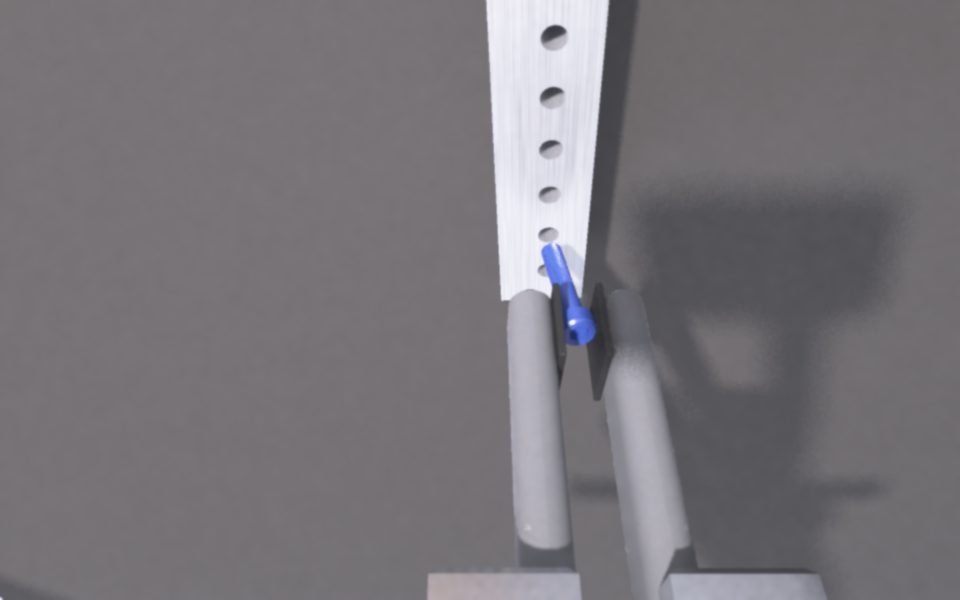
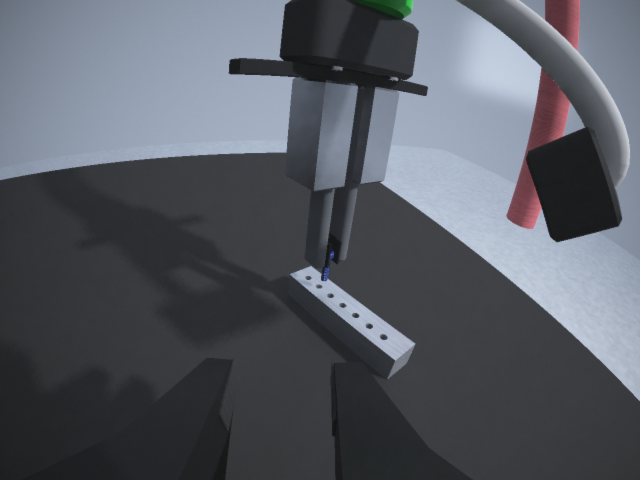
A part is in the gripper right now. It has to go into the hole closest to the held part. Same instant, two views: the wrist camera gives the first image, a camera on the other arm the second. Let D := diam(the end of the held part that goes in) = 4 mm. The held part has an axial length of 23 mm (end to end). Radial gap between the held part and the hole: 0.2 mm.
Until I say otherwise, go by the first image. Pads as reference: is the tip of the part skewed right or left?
left

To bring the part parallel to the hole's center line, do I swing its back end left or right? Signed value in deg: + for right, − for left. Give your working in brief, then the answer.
Tip at [550, 250]
20 mm back along its center line: [574, 321]
If it were straight, that would be at [559, 334]
The difference has a component of 16.9 px right
At about 5.94 px/mm, that's 16.9 / 5.94 = 2.8 mm
Its back end leans asin(2.8 / 20) = 8° that way, so its tip points left
Final answer: -8

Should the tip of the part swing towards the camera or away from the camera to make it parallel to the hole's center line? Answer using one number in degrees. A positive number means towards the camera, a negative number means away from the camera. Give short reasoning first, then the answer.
If it were straight, the part would be seen about 46° from end-on
It's seen about 39° from end-on
Its back end leans 46 - 39 = 7° towards the camera, so its tip points away from the camera
Final answer: 7

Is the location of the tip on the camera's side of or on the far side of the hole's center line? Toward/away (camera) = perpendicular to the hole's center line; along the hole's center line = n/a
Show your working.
The first image: tip at [550, 250], hole at [548, 234]
The second image: tip at [323, 279], hole at [319, 286]
Let g be the gap along the axis, d the offset away from the first image's camera, and s the offset to the right in the first image
s ≈ 0.2 mm
In the first image it looks 3.0 mm out along the axis: 0.71 g + 0.71 d = 3.0
In the second image it looks 2.4 mm across the axis (right is positive): -0.77 d - 0.64 s = 2.4
Solving: g = 7.5 mm, d = -3.3 mm
Final answer: camera's side
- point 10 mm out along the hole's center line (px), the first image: [552, 271]
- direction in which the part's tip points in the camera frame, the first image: [-0.12, -0.65, 0.75]
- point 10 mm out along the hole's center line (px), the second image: [320, 273]
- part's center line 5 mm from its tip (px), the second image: [324, 273]
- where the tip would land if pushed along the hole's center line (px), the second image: [322, 289]
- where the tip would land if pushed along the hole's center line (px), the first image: [548, 223]
